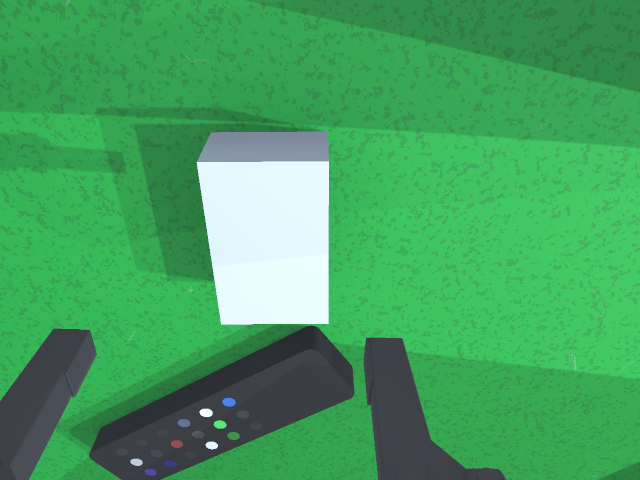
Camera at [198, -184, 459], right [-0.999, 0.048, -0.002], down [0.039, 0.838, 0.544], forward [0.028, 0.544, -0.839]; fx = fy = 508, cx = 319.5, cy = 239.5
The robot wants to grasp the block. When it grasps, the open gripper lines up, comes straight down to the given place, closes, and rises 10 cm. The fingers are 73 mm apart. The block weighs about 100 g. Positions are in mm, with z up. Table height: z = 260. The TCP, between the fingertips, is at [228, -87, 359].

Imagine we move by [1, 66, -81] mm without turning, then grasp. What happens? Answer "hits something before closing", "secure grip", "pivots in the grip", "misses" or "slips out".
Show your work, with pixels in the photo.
Open fingertips: [195, 321] and [349, 325]
Their height above the table: 18 mm
Way in: clear.
Between the pads: nothing. They close 4 mm to the side of it.
Answer: misses

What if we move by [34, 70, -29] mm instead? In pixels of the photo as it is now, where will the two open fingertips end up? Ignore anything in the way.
[88, 422] and [273, 426]

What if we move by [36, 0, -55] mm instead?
[53, 236] and [255, 243]

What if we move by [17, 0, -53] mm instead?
[101, 237] and [305, 244]
